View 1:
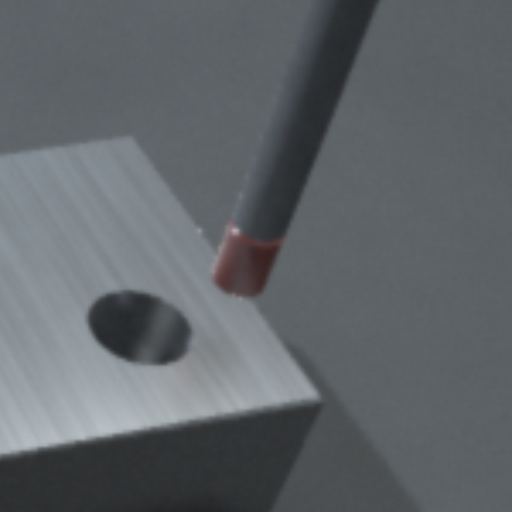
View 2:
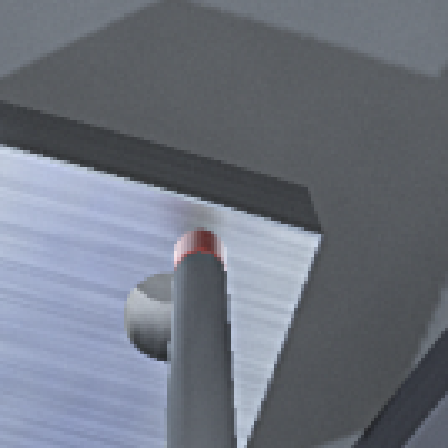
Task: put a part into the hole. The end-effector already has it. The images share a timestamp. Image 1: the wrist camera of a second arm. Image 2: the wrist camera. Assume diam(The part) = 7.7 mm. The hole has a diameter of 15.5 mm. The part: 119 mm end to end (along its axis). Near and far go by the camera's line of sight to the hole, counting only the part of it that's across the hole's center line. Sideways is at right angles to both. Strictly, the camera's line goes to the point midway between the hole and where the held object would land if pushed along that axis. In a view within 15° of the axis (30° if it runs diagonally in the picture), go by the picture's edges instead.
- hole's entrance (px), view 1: [140, 327]
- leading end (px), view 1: [236, 284]
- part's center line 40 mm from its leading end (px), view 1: [320, 64]
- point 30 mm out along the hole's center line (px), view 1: [194, 175]
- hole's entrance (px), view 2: [171, 317]
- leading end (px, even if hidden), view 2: [200, 251]
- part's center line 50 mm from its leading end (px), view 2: [200, 380]
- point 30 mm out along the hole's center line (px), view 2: [172, 394]
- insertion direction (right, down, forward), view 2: [-0.03, -0.51, 0.86]
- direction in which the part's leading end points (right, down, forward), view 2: [-0.01, -0.51, 0.86]
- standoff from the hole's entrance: 6.3 mm
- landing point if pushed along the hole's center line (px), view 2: [199, 239]
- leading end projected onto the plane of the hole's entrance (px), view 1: [224, 314]
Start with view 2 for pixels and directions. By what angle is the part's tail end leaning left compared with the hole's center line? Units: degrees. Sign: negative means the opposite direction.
1
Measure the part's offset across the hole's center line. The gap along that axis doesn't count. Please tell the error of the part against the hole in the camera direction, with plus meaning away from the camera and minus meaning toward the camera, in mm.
-12.9 mm
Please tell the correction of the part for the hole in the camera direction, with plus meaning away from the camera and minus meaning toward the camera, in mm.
+12.9 mm
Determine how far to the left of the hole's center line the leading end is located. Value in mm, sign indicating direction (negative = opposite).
-4.8
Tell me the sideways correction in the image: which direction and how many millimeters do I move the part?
Left, 4.8 mm
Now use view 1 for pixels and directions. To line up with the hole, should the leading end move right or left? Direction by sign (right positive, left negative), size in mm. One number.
-10.5
